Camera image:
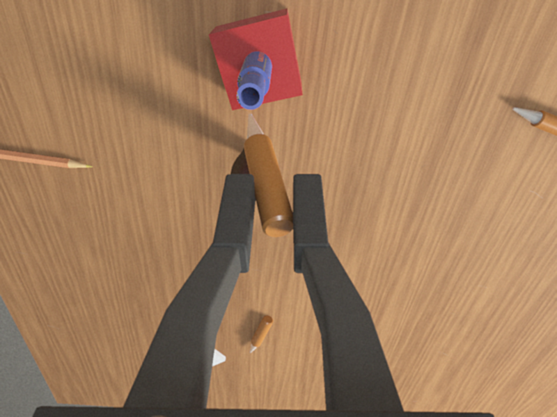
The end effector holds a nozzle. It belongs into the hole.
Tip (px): [250, 115]
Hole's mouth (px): [250, 96]
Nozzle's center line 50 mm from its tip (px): [271, 197]
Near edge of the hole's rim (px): [252, 87]
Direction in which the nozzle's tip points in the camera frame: [-0.20, -0.75, 0.63]
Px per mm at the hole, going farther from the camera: 2.0
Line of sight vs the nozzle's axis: 36°
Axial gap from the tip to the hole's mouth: 17.2 mm
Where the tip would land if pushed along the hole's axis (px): [253, 101]

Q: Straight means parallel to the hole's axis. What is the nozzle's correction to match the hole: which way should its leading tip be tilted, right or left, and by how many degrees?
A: Right, 16 degrees

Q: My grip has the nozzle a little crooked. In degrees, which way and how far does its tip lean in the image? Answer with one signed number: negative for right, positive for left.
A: 16°

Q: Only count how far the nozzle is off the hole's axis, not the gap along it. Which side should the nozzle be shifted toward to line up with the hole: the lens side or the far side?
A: the lens side

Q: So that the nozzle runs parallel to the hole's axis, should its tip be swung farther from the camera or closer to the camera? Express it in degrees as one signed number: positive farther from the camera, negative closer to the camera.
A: +11

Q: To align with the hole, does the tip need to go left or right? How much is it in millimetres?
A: Left, 1.9 mm

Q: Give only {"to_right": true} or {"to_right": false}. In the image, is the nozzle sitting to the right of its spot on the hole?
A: {"to_right": true}
